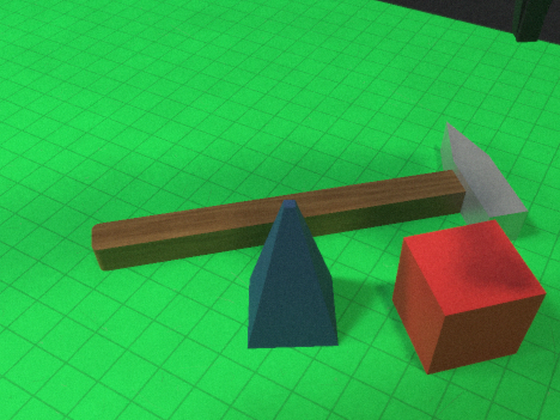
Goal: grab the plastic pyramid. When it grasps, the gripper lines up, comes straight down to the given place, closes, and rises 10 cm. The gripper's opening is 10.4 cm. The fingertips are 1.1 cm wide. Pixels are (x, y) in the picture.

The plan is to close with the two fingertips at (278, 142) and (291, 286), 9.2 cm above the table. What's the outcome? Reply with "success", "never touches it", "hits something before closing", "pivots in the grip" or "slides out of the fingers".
never touches it
